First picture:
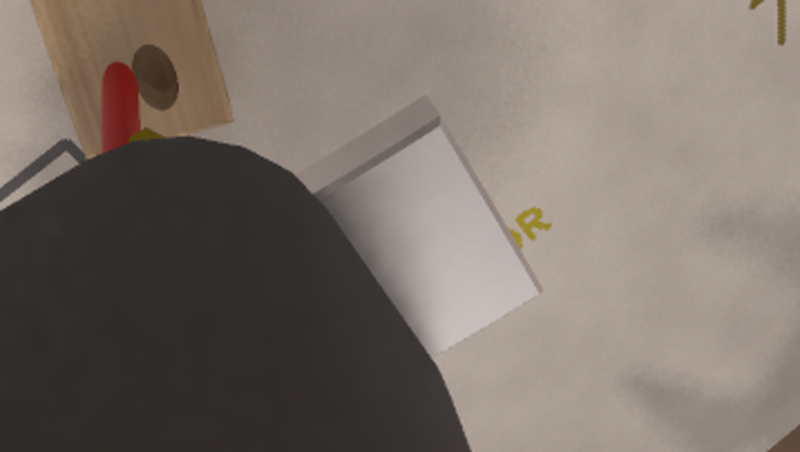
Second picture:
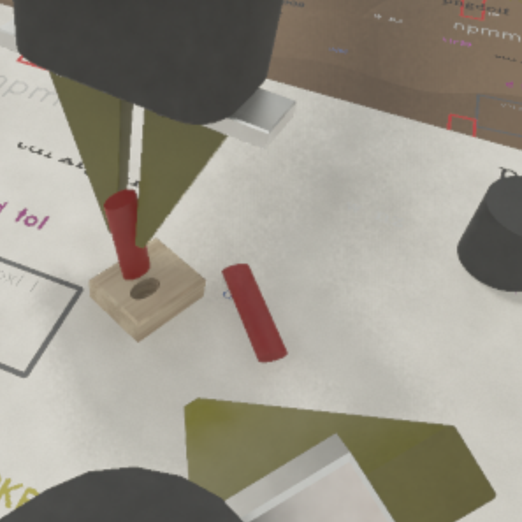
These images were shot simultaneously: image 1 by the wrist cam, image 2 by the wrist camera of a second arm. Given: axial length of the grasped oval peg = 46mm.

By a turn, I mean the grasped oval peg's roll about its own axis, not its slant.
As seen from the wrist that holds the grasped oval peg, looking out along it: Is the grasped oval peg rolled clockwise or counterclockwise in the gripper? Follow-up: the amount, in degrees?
28° clockwise
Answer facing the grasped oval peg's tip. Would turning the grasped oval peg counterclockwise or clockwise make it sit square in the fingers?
Clockwise
